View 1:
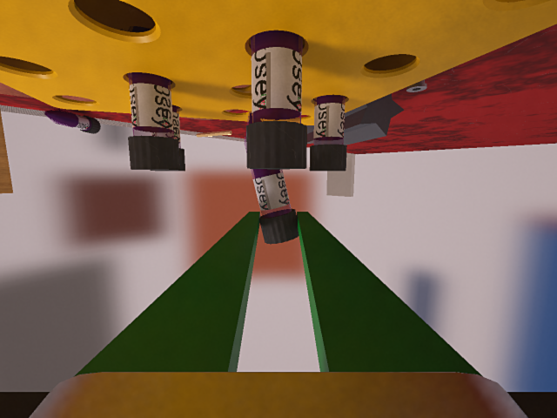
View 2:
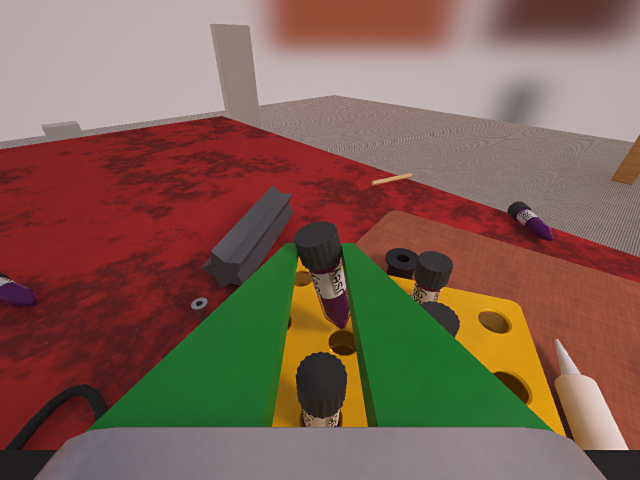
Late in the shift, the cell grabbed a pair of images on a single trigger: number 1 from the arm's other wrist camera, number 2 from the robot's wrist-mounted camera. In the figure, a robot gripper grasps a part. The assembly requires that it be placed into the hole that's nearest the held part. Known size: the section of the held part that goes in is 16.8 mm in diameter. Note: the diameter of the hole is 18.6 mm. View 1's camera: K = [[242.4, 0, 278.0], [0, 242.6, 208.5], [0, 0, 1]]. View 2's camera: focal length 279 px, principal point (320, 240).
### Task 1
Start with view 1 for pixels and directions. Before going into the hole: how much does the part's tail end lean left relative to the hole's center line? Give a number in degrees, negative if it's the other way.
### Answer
-13

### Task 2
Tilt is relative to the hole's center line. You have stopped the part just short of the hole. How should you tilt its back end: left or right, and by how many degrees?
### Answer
Left, 13°

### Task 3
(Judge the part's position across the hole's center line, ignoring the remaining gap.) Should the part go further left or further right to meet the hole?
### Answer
left

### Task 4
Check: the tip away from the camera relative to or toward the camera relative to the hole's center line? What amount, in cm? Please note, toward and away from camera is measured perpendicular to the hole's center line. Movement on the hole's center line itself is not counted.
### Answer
away, 0.39 cm

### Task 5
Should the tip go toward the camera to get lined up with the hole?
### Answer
yes

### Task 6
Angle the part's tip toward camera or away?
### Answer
toward
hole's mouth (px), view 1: (250, 92)
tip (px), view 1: (252, 111)
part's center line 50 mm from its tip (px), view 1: (274, 203)
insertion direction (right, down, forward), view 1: [0.00, -0.99, -0.14]
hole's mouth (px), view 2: (343, 340)
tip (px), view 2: (342, 326)
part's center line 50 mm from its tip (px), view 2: (324, 265)
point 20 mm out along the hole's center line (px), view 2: (345, 319)
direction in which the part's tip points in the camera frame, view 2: [0.23, 0.80, 0.56]
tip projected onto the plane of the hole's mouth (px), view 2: (341, 335)
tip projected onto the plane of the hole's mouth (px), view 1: (252, 94)
